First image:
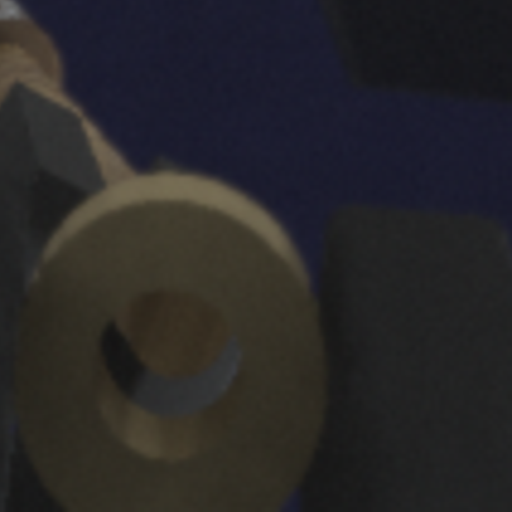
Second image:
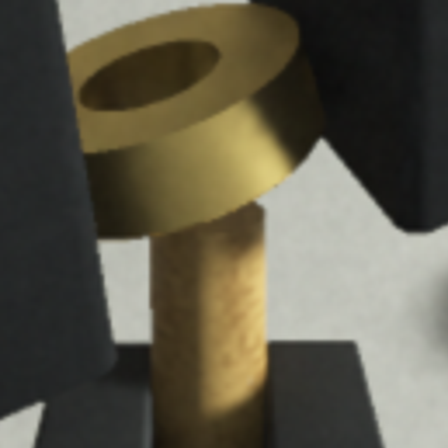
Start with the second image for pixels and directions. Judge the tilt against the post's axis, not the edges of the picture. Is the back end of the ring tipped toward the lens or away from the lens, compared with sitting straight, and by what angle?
Toward the lens, 7°

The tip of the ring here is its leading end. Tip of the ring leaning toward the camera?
No

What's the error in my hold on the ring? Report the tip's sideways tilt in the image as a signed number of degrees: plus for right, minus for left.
17°

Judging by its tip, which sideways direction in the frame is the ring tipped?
Right

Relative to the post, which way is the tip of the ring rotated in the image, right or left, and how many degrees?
Right, 17 degrees

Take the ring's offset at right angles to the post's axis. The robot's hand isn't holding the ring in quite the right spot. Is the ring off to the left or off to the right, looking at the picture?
It's off to the left.

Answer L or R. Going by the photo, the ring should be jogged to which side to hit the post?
R
